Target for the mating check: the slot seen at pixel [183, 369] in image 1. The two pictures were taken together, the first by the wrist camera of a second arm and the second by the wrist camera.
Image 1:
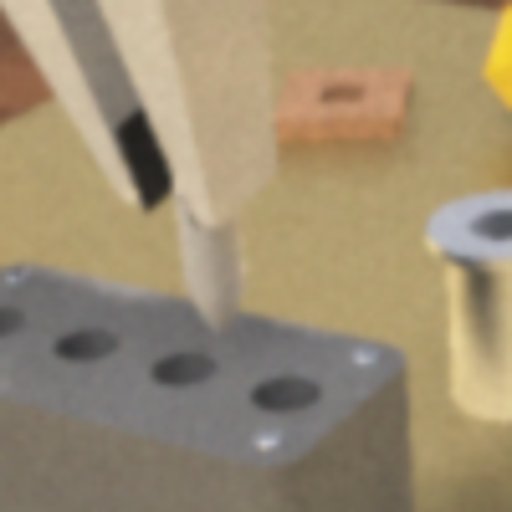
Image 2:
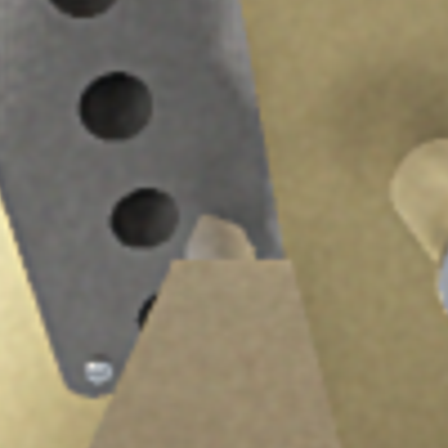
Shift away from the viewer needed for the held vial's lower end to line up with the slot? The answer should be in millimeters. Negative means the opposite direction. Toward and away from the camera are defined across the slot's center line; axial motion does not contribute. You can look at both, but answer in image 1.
-5.5
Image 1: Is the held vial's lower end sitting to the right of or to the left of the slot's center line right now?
right
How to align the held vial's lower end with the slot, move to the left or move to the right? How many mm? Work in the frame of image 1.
left, 5.9 mm
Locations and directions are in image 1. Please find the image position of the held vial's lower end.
(222, 332)
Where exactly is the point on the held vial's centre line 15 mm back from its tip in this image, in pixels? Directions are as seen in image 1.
(211, 238)
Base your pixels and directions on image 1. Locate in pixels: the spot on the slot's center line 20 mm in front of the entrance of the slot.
(169, 240)
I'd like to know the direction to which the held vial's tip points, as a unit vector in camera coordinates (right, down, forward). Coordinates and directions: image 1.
[0.12, 0.83, 0.55]
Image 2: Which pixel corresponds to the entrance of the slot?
(145, 219)
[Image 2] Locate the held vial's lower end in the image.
(206, 221)
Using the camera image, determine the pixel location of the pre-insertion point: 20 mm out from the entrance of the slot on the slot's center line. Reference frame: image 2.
(173, 297)
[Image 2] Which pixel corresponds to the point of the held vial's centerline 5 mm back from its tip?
(213, 239)
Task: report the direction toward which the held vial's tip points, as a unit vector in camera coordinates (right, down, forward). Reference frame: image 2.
[-0.23, -0.56, 0.79]
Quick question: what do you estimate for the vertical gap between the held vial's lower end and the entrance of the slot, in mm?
2.3 mm
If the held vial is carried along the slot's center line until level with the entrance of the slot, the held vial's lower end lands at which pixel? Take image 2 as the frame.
(202, 213)
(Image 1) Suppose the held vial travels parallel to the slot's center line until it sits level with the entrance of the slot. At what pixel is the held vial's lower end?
(223, 346)
